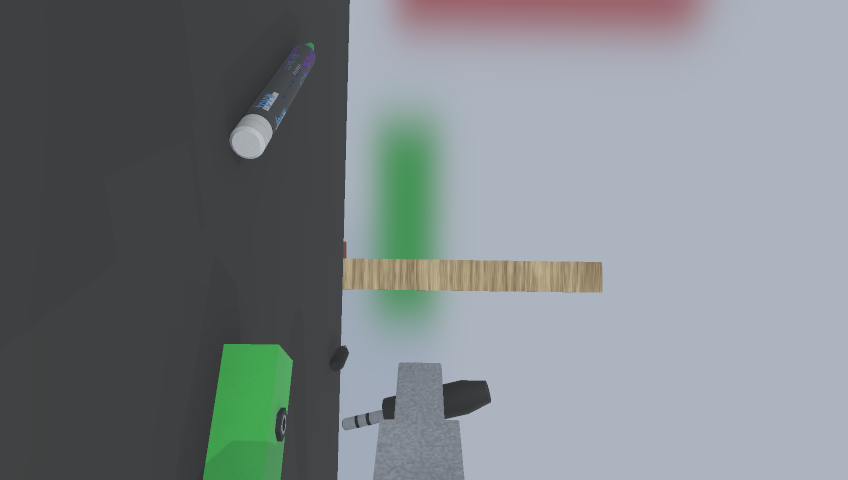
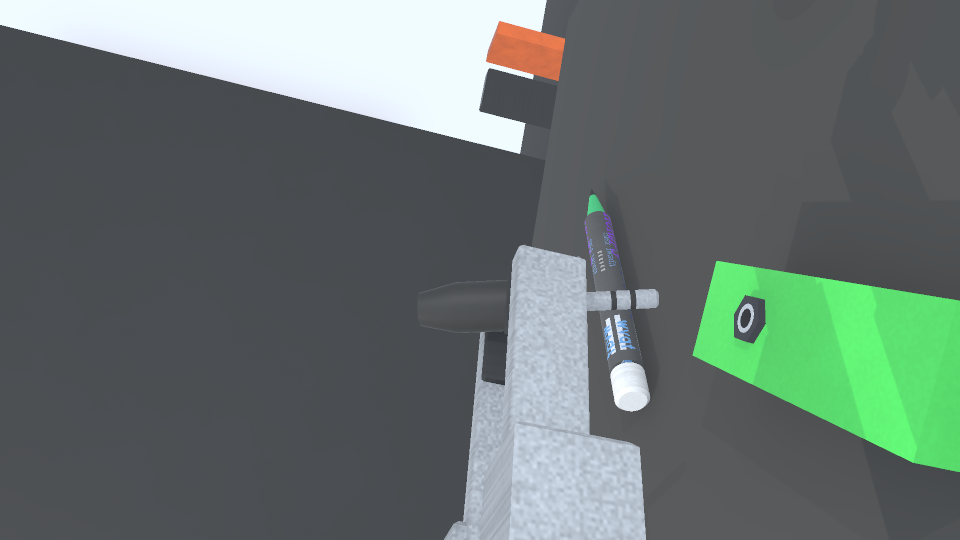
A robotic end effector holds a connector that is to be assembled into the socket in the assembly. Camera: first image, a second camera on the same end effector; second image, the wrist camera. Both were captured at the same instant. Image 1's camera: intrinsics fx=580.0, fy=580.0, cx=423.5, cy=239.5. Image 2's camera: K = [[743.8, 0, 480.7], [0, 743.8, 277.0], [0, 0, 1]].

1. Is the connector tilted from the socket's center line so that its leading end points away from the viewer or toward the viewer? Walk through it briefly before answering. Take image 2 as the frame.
If it were straight, the connector would be seen about 68° from end-on
It's seen about 80° from end-on
Its back end leans 80 - 68 = 12° away from the viewer, so its leading end points toward the viewer
=> Toward

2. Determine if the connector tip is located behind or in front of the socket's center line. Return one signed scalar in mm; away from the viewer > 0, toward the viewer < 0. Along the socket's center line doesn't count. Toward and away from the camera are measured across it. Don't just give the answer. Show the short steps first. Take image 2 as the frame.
Image 2: leading end at (658, 298), socket at (745, 318)
Image 1: leading end at (343, 424), socket at (283, 424)
Let g be the gap along the axis, d the offset away from image 2's camera, and s the offset downward in image 2
s ≈ 0.0 mm
In image 2 it looks 15.6 mm out along the axis: 0.88 g + 0.47 d = 15.6
In image 1 it looks -0.1 mm across the axis (down is positive): -1.0 d - 0.08 s = -0.1
Solving: g = 17.7 mm, d = 0.1 mm
=> +0.1
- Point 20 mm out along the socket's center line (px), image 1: (351, 425)
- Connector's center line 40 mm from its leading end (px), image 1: (473, 394)
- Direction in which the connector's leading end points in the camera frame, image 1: [-0.95, 0.27, 0.17]
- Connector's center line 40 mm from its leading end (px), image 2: (441, 308)
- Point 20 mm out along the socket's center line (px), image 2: (645, 295)
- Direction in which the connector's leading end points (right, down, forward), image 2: [1.00, -0.05, -0.06]
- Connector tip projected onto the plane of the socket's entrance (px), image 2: (745, 318)
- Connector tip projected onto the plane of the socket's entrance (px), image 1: (283, 424)

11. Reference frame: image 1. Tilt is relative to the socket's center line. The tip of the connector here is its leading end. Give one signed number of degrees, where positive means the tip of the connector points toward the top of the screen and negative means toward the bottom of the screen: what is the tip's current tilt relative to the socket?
-12

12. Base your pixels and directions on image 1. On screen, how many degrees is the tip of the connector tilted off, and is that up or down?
12°, down
